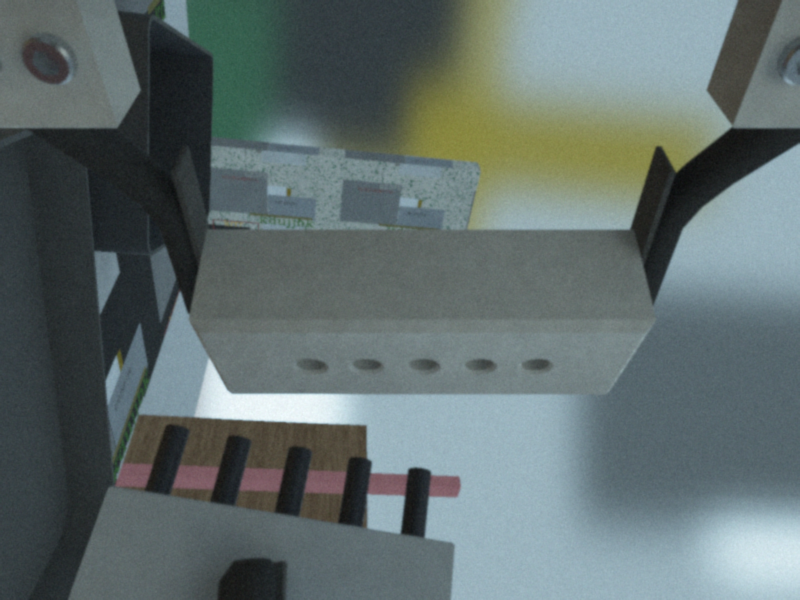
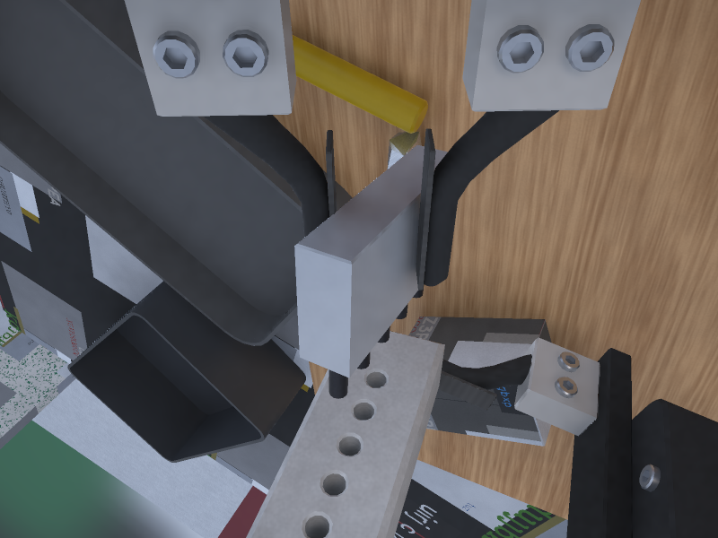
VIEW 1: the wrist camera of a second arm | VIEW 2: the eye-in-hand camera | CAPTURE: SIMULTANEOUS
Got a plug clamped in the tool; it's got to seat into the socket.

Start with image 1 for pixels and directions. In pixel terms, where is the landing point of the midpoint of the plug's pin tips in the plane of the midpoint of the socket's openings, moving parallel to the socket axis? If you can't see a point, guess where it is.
(307, 365)

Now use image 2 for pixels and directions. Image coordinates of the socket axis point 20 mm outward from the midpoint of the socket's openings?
(348, 377)

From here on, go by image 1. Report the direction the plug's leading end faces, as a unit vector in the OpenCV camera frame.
[0.12, -0.84, 0.52]

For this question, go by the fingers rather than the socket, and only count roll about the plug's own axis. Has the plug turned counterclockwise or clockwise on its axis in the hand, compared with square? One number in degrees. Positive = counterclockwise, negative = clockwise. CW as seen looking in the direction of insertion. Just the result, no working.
-29

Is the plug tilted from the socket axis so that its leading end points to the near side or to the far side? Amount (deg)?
1° to the near side

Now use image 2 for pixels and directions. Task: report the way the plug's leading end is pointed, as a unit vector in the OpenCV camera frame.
[-0.02, 0.82, 0.57]

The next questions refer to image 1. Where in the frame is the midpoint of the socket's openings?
(423, 367)

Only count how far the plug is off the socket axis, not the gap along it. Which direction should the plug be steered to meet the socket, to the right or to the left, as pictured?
It should be steered to the right.

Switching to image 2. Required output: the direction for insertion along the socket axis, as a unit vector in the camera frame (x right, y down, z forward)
[0.00, 0.75, 0.67]

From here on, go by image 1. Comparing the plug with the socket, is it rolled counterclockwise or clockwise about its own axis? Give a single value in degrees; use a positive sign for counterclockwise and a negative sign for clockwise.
-10

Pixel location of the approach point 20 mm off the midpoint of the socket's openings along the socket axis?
(426, 510)

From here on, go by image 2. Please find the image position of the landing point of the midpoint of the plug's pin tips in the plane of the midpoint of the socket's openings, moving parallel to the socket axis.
(379, 377)

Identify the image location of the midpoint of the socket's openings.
(349, 444)

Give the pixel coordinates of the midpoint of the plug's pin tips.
(381, 337)

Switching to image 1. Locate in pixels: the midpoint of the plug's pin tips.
(300, 450)

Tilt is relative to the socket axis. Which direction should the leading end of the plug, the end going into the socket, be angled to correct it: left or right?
left

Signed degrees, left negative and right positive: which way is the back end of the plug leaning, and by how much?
-7°

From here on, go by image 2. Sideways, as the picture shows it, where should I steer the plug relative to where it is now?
Further left

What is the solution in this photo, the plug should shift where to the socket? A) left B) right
A
